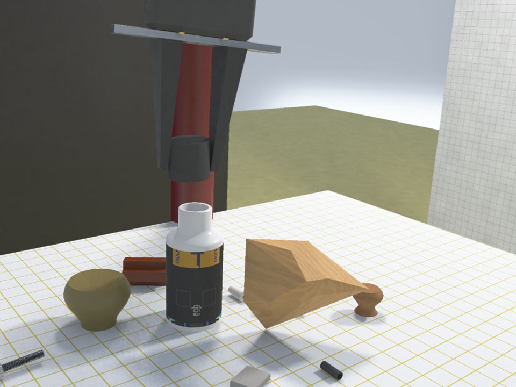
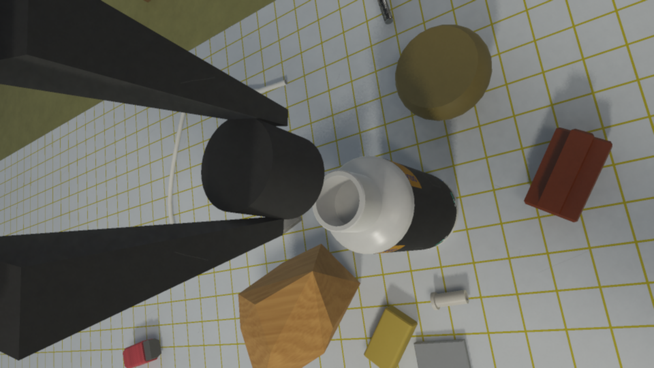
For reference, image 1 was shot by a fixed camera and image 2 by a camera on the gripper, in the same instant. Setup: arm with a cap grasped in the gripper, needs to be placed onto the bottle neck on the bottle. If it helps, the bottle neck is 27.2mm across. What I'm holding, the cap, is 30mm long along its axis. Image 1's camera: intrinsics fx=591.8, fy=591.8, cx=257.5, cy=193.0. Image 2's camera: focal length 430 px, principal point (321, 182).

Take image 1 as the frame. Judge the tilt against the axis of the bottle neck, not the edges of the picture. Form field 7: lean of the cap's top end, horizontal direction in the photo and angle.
Left, 3°

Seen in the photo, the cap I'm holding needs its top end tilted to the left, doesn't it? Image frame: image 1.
No

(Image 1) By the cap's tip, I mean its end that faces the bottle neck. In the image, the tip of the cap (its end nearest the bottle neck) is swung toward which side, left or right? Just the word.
right

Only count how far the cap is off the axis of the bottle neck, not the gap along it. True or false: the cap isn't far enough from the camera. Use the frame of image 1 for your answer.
True

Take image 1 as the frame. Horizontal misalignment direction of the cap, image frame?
left
